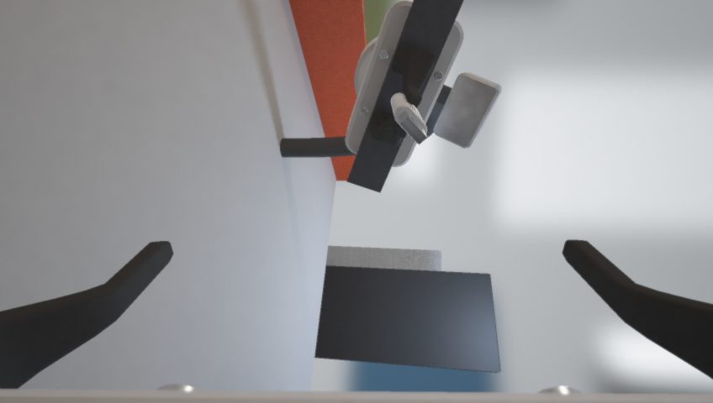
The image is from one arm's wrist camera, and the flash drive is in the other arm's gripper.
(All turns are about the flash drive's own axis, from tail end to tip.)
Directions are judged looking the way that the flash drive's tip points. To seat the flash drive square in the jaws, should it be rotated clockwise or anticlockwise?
Clockwise

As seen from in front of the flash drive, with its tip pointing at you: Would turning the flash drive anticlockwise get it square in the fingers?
Yes

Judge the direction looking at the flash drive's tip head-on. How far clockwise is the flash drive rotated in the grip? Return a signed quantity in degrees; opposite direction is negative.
+26.7
